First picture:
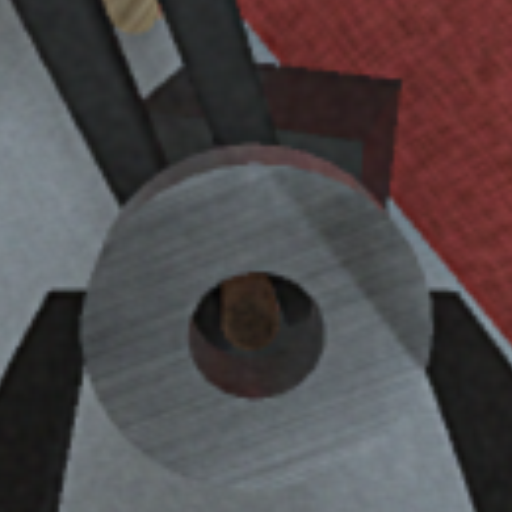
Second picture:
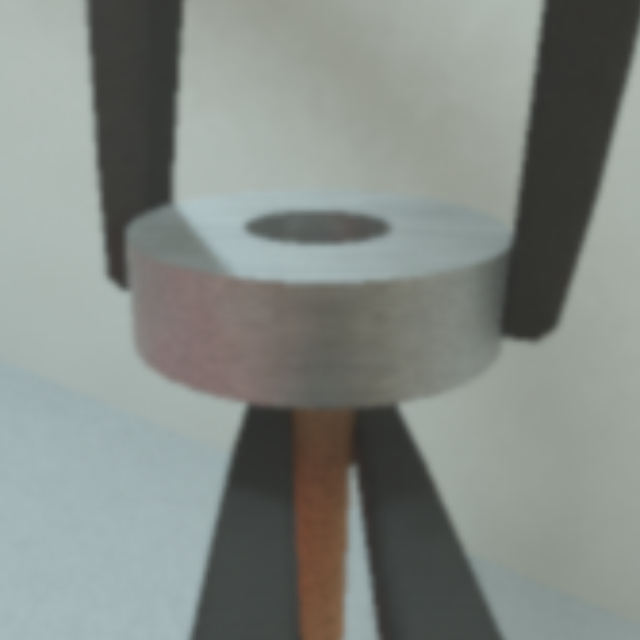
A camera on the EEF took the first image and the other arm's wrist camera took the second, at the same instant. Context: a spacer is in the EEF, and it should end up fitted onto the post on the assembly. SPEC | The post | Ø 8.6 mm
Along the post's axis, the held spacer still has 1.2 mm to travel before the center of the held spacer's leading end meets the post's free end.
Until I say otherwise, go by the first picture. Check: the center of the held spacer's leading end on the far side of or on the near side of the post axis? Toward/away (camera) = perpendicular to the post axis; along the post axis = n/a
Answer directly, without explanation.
near side
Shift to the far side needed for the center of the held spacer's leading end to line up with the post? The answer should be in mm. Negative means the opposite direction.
4
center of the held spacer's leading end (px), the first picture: [250, 300]
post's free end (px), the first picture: [251, 326]
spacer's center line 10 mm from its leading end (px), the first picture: [254, 326]
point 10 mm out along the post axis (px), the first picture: [254, 353]
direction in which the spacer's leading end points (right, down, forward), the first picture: [0.00, -0.32, 0.95]
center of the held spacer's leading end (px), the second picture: [315, 333]
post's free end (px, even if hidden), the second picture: [325, 330]
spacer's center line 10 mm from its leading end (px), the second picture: [316, 256]
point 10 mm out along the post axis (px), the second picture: [327, 257]
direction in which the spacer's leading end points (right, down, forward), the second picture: [0.01, 0.92, 0.40]
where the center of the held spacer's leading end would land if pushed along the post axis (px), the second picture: [315, 342]
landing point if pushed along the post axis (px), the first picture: [250, 297]
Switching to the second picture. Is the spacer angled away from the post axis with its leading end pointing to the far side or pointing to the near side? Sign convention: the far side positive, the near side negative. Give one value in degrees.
0
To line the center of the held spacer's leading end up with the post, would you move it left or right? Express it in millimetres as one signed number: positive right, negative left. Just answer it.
1
